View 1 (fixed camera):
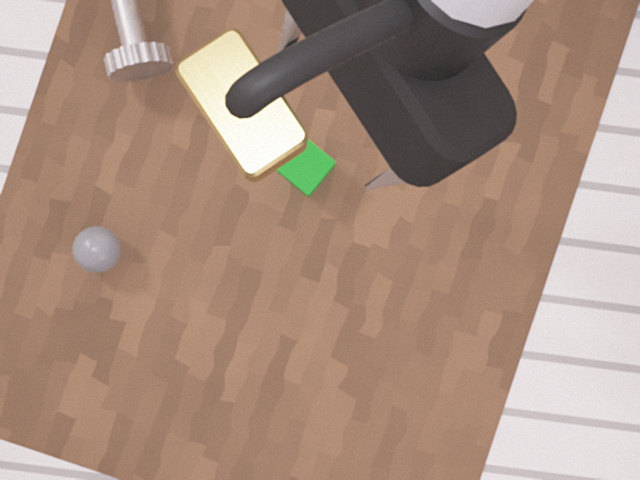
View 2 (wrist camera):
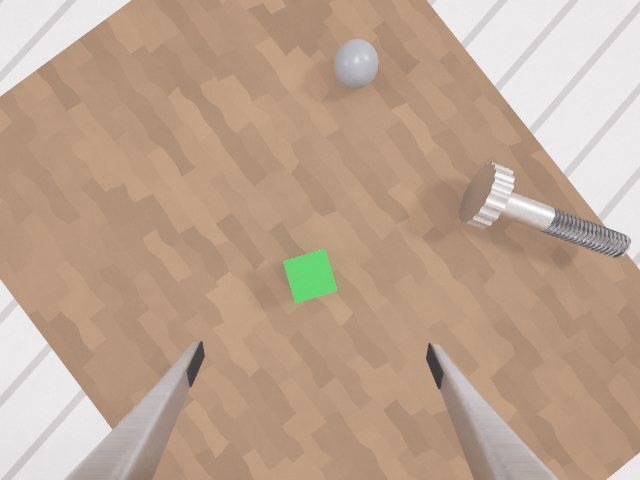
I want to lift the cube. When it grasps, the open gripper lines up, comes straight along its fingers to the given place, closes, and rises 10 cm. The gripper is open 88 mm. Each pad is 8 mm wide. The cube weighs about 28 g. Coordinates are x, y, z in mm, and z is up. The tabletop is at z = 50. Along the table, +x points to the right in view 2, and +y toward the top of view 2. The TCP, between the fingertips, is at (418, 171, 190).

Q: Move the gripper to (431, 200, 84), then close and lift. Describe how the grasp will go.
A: The fingers miss it, and close on air.
